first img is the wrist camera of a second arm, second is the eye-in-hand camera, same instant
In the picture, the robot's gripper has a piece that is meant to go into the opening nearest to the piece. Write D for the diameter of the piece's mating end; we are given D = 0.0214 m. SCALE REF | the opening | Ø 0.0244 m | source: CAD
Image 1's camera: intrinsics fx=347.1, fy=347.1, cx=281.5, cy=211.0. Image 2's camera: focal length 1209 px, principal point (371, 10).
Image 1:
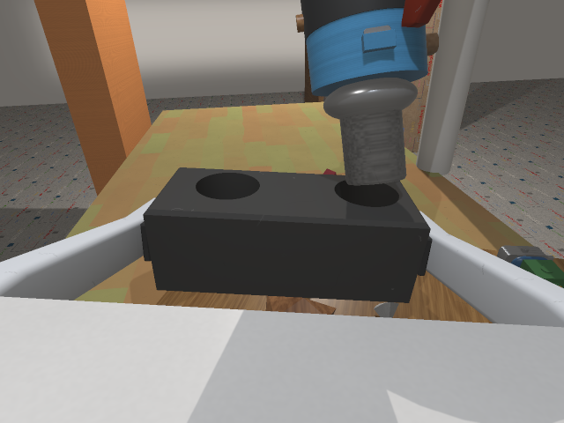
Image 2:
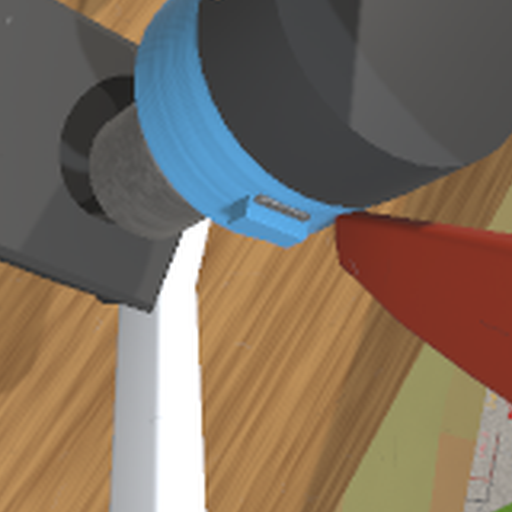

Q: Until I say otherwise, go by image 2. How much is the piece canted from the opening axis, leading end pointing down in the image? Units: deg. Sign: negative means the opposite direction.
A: 21.1
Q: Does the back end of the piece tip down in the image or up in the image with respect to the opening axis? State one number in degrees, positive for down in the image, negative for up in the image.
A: -21.1
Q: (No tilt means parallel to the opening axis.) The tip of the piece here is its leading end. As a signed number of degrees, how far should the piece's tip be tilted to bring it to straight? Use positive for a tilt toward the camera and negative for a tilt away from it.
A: +5.4°
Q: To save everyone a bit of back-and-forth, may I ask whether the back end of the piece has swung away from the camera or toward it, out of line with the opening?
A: Toward
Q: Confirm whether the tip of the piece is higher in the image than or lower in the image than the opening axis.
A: lower
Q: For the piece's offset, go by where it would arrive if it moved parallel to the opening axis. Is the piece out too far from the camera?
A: Yes
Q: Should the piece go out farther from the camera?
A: No
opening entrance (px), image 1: (366, 191)
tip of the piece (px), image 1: (375, 180)
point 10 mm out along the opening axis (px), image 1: (370, 167)
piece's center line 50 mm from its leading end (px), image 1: (363, 35)
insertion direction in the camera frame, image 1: [-0.04, 0.87, 0.49]
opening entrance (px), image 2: (127, 148)
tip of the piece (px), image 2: (148, 174)
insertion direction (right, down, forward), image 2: [-0.66, 0.02, 0.75]
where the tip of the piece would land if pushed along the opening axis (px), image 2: (128, 171)
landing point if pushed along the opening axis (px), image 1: (372, 195)
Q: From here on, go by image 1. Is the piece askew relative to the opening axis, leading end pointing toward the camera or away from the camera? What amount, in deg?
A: toward, 16.1 degrees
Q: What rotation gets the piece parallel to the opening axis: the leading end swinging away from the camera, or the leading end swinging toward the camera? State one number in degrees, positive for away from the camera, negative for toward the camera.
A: 16.1
